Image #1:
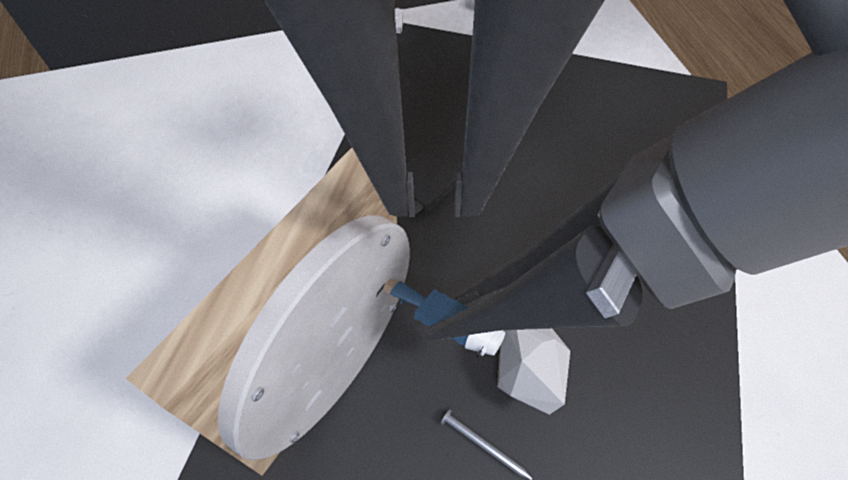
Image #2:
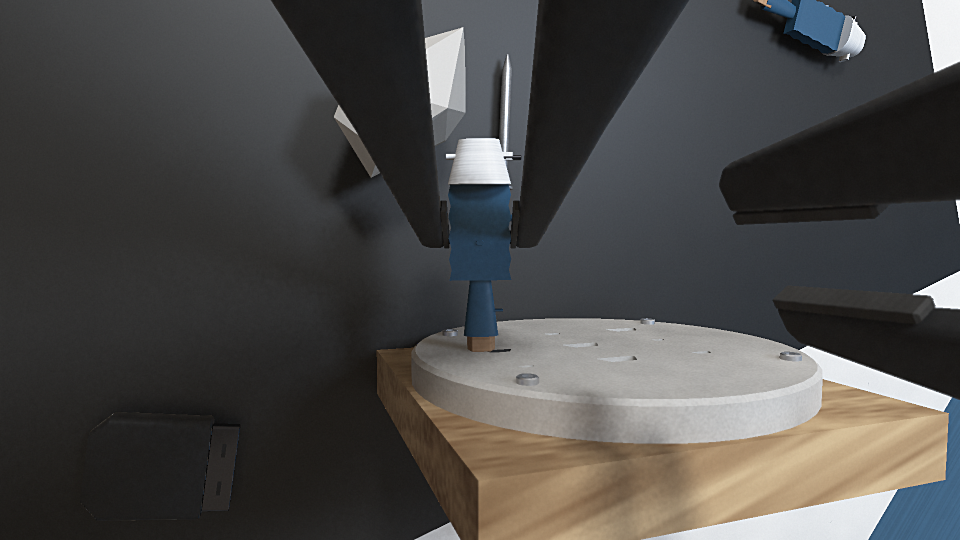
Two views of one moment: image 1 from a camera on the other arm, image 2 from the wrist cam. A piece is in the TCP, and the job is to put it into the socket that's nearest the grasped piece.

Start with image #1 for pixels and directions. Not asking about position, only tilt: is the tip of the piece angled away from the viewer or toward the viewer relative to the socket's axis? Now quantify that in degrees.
away, 1.7 degrees

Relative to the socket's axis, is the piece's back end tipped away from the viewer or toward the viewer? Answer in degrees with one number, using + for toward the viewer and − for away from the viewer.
+1.7

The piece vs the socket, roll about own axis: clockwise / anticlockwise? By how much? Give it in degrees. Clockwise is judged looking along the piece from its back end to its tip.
clockwise, 18.6 degrees

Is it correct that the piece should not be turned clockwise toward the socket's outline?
Yes

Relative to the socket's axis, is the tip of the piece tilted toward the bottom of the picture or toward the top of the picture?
down

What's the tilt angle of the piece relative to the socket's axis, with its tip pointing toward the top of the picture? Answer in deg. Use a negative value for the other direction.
-2.3

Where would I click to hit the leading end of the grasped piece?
[387, 283]

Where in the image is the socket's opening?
[380, 289]

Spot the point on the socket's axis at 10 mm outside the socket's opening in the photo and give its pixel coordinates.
[396, 299]

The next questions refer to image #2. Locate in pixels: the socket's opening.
[499, 350]

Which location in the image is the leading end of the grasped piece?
[481, 350]

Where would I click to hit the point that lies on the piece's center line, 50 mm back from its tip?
[479, 194]

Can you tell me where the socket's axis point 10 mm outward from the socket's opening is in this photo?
[499, 320]

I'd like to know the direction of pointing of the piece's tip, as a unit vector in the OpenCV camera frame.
[0.01, 0.99, 0.11]

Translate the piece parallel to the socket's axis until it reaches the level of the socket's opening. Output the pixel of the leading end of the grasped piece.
[481, 351]

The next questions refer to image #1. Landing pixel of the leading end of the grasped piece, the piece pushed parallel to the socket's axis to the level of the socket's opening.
[387, 283]
